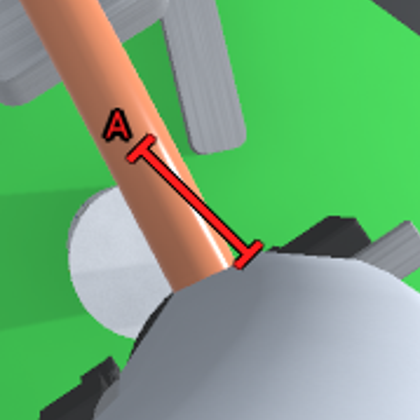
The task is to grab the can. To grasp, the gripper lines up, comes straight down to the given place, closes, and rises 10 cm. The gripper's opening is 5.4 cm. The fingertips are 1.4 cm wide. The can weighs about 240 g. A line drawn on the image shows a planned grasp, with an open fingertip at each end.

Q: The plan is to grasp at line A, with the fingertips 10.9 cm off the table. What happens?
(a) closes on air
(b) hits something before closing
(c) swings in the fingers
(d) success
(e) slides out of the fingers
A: e
